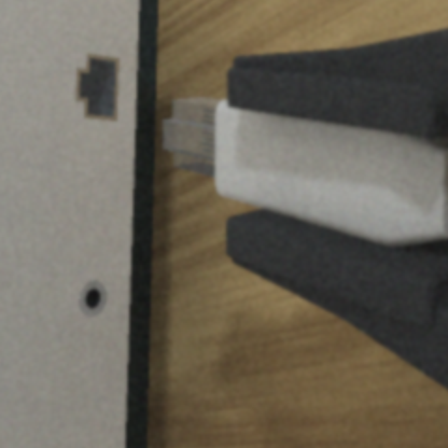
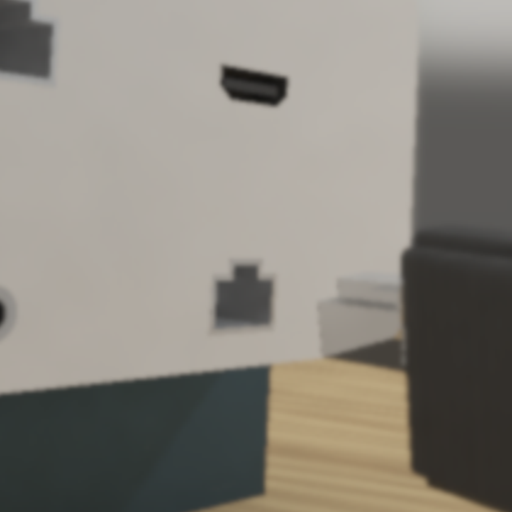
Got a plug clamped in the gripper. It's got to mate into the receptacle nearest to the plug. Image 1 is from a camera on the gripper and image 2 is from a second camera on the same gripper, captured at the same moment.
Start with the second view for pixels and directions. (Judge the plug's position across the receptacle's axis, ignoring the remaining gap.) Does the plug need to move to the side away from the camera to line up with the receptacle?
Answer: Yes
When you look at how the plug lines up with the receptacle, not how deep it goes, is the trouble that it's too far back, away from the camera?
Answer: No
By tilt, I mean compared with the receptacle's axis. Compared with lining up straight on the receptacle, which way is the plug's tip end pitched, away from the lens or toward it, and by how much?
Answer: Away from the lens, 9.2°
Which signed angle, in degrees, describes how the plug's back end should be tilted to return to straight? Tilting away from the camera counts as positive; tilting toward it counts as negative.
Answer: +9.2°
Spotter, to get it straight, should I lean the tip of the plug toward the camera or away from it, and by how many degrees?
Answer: Toward the camera, 9.2°
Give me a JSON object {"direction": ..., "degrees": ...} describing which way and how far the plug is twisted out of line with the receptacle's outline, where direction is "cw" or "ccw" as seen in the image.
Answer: {"direction": "ccw", "degrees": 9.4}
